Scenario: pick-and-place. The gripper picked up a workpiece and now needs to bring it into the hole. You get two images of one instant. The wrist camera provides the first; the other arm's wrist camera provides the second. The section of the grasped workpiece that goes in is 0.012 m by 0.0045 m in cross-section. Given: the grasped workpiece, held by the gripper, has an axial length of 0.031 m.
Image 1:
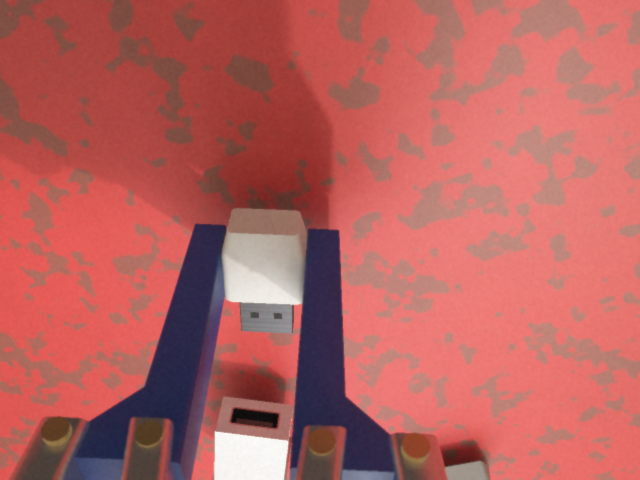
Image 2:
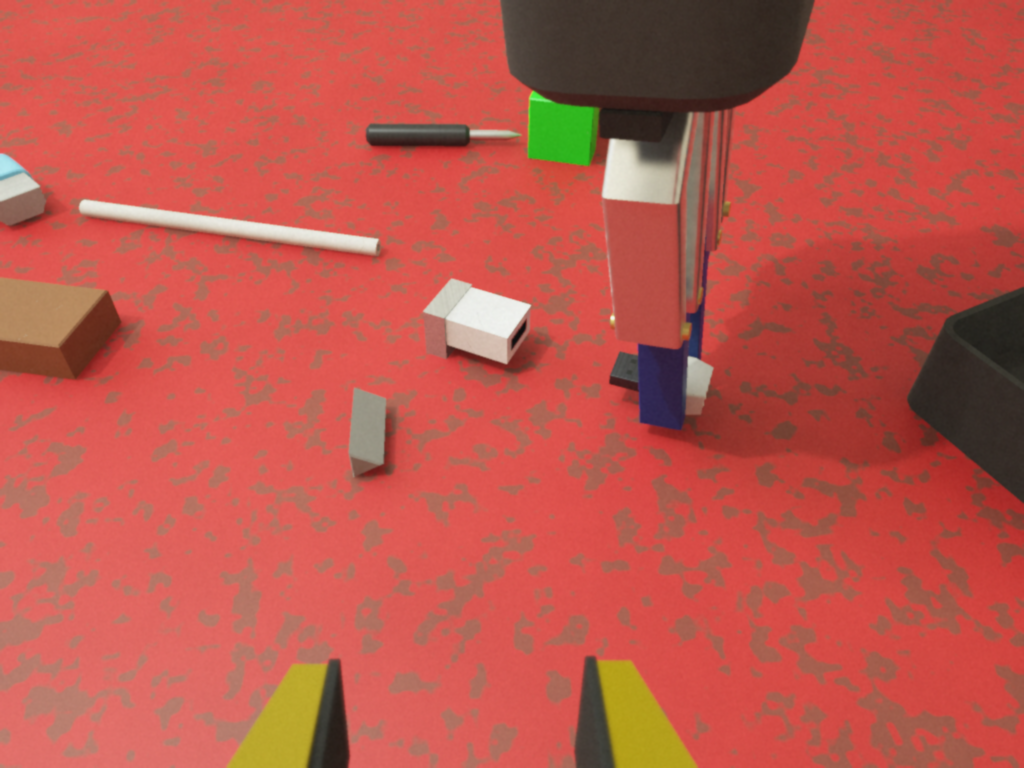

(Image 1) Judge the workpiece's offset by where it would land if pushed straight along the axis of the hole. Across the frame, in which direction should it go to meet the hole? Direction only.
left
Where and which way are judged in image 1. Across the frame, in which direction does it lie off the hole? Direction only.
right
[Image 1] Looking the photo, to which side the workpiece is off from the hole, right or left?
Right
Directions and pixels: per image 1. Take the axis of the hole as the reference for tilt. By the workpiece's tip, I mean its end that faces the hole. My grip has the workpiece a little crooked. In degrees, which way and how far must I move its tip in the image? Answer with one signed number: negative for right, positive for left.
4°
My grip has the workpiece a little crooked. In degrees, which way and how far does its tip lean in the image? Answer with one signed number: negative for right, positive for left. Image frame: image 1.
-4°
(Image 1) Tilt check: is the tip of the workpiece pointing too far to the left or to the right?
right
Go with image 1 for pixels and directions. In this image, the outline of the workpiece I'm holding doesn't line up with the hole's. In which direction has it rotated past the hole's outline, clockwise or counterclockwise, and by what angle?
Counterclockwise, 3°.
